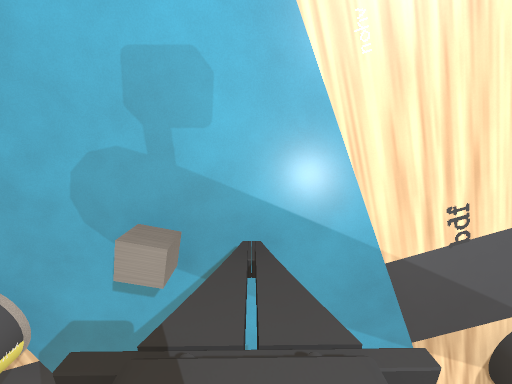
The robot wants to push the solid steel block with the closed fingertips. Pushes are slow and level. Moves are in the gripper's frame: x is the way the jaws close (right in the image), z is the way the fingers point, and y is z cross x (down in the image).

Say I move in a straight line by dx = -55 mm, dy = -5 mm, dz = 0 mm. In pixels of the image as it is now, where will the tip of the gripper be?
(165, 242)

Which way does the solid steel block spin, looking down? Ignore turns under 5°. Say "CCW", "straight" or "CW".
CCW
